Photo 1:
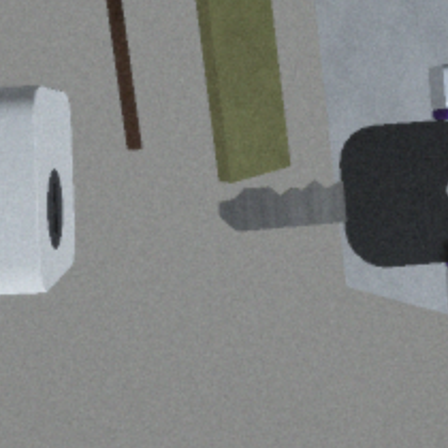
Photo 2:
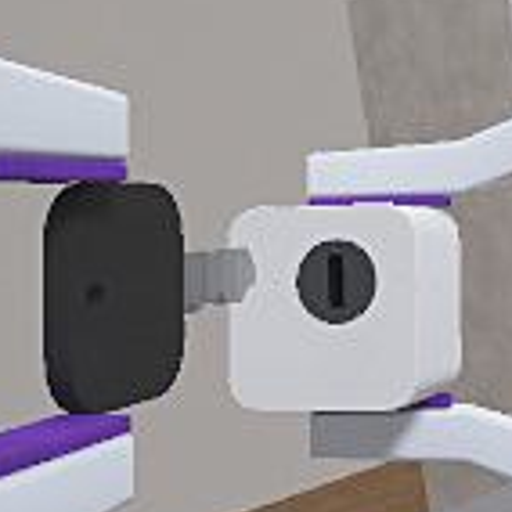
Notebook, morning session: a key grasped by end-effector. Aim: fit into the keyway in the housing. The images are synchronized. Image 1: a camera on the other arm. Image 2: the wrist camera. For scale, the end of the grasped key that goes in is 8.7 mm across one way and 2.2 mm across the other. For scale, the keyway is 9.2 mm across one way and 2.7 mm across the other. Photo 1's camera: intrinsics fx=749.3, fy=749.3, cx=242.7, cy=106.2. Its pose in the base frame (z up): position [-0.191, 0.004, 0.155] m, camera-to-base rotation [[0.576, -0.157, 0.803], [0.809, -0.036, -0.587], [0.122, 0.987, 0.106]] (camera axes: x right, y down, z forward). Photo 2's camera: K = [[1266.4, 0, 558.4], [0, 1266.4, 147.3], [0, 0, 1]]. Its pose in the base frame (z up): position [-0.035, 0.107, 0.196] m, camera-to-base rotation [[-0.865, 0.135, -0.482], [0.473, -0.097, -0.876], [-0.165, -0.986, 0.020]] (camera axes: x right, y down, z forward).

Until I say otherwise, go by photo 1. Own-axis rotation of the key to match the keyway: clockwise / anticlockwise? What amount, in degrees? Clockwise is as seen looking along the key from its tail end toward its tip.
0 degrees
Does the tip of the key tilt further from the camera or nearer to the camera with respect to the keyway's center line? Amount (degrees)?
Further, 1 degree
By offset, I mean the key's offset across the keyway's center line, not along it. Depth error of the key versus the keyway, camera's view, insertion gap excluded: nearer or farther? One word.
farther
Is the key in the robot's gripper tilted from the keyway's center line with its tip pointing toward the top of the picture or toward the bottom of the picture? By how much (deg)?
Down, 2 degrees
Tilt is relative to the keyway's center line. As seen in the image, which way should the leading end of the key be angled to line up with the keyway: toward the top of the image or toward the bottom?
top
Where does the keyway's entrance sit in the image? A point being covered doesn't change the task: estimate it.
(55, 208)
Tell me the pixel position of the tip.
(218, 209)
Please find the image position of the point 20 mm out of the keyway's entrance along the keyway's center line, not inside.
(165, 203)
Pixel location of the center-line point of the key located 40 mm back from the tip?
(428, 191)
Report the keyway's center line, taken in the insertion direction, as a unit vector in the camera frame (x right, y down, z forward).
[-1.00, 0.04, -0.06]
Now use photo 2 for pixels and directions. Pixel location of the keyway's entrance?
(336, 281)
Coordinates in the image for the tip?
(249, 275)
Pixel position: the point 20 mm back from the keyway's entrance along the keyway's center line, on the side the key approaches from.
(289, 285)
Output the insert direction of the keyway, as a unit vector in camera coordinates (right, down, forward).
[0.19, 0.07, 0.98]
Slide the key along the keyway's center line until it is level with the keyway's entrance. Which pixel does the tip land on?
(323, 271)
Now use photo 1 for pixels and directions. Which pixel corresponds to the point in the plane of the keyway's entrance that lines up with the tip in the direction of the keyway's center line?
(57, 217)
